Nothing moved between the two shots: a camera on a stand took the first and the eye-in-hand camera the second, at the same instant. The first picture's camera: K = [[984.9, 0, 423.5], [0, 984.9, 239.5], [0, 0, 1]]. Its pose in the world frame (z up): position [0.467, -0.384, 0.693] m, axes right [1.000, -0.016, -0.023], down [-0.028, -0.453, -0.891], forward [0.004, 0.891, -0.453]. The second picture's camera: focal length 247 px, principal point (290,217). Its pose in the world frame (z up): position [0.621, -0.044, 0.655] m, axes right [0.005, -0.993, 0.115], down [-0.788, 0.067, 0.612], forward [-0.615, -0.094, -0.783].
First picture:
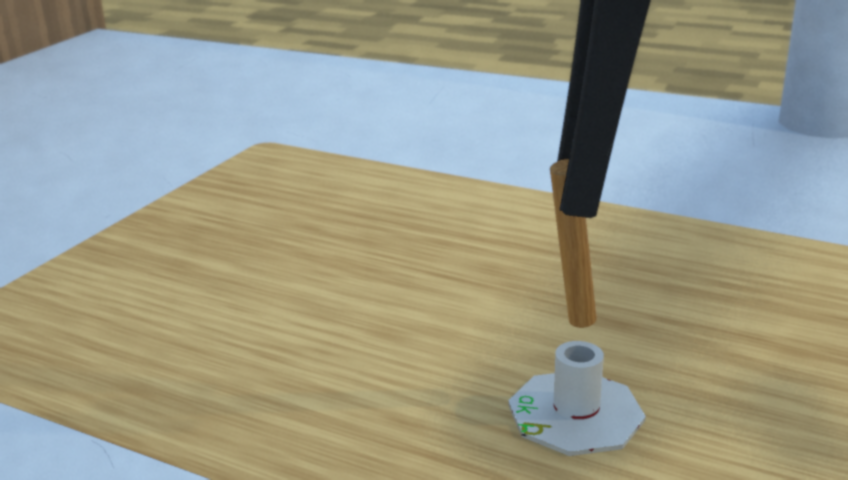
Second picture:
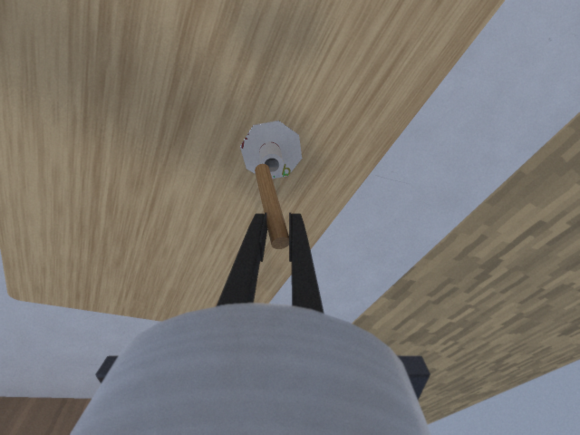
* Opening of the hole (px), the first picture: (579,353)
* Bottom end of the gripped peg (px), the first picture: (582,318)
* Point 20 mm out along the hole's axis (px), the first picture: (581,311)
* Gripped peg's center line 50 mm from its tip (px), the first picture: (570,216)
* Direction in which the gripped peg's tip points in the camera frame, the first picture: [0.18, 0.82, 0.55]
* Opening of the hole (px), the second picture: (271,165)
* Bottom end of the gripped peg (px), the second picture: (262,170)
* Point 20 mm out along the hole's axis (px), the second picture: (273,177)
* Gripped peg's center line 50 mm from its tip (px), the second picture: (274,216)
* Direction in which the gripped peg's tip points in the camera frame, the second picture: [-0.23, -0.72, 0.66]
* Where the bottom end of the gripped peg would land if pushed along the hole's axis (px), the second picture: (261,163)
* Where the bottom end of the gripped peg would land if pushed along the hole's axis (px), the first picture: (581,342)
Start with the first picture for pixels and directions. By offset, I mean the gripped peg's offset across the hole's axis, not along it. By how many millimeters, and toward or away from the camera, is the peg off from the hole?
8.3 mm away from the camera.
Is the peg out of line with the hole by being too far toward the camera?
No
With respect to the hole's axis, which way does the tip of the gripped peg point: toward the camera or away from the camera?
Away
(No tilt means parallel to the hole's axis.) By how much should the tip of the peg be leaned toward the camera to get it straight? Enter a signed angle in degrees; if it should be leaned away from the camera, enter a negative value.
8°
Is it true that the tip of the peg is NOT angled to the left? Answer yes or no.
yes
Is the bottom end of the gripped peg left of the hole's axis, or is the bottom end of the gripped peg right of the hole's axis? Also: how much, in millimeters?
Right, 0.4 mm
